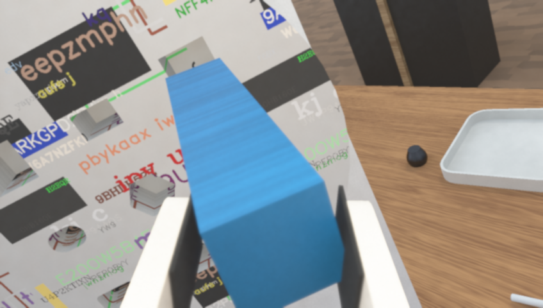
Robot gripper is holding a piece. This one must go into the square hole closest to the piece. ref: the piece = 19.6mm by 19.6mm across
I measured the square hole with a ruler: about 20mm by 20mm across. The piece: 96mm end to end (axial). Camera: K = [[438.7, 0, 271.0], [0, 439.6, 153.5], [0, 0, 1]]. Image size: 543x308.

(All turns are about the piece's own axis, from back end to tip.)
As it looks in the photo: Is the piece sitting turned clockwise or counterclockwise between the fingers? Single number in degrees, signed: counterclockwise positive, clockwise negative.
19

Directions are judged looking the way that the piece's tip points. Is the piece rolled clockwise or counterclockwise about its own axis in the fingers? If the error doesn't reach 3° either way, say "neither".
Counterclockwise
